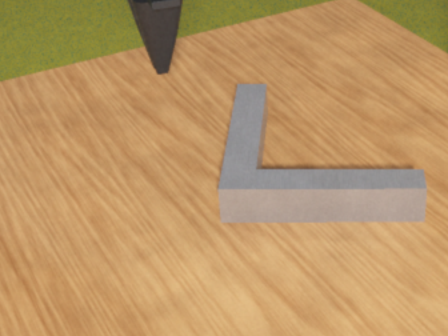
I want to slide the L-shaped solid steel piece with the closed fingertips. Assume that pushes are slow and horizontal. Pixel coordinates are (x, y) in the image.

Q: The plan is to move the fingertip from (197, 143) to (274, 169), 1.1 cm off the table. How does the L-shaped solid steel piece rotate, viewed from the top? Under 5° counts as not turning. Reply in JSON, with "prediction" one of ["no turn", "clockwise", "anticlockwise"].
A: {"prediction": "no turn"}

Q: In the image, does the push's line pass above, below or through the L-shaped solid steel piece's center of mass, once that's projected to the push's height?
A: Through it

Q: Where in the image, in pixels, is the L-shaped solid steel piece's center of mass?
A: (285, 167)

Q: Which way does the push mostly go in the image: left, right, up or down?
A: right
